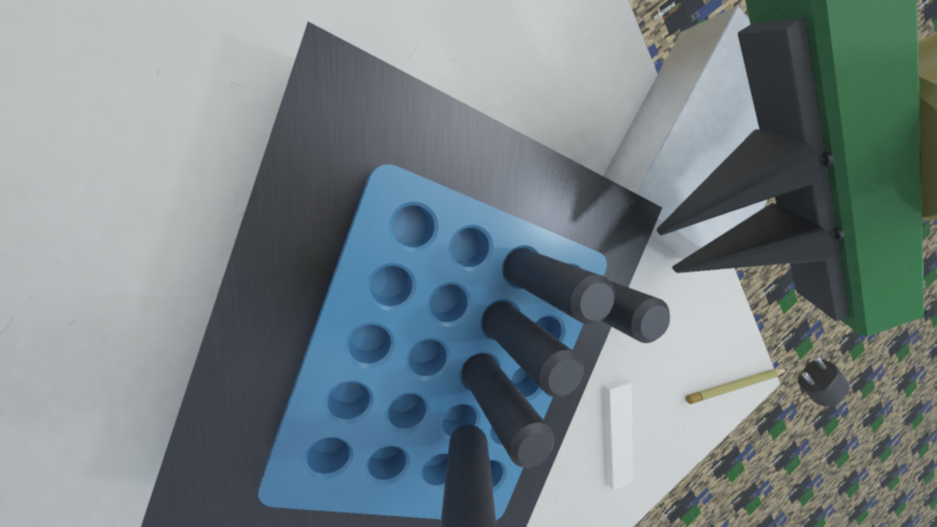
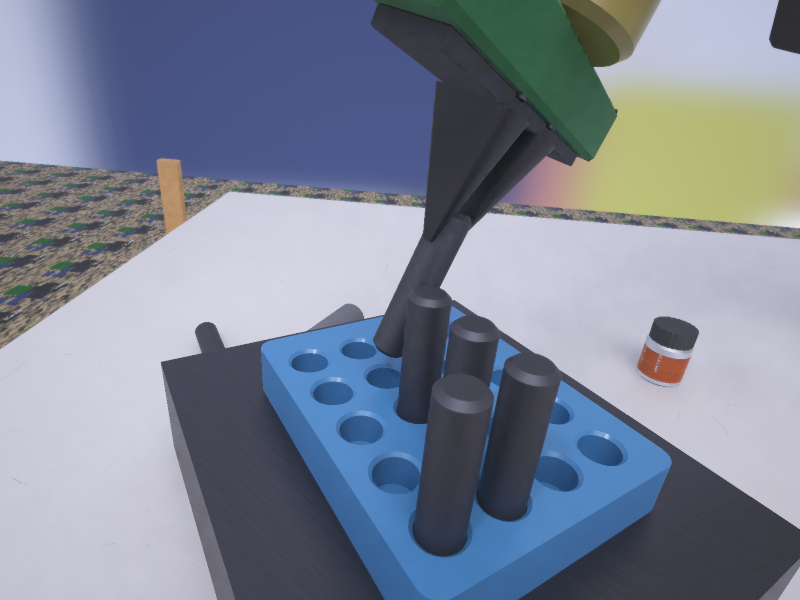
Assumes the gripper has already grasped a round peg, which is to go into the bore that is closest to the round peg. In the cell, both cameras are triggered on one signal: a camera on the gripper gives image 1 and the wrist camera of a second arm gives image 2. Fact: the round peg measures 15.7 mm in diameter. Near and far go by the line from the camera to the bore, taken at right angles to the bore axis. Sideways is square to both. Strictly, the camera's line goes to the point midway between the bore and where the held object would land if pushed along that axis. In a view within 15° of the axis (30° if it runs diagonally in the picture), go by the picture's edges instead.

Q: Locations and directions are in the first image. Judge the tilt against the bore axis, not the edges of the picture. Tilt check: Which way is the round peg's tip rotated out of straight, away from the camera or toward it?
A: The tip is rotated 18° away from the camera.
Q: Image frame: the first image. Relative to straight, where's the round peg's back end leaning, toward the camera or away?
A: It's leaning toward the camera.
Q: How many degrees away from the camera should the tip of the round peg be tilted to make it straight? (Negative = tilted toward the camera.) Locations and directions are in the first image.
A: -18°
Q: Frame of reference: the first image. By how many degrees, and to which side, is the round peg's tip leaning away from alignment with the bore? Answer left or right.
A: 12 degrees, right
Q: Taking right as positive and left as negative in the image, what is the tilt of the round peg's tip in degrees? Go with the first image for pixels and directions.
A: 12°
